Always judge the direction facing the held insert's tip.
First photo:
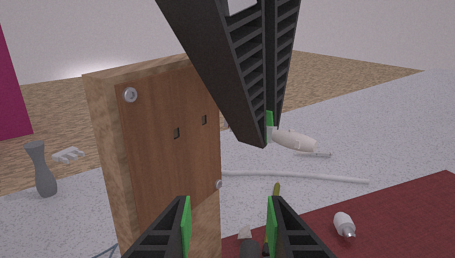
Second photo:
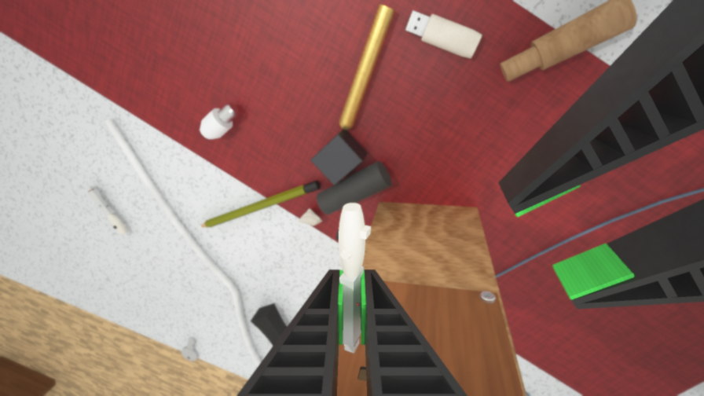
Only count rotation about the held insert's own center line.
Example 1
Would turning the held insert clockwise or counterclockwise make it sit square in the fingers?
clockwise
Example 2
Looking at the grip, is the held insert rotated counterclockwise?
yes
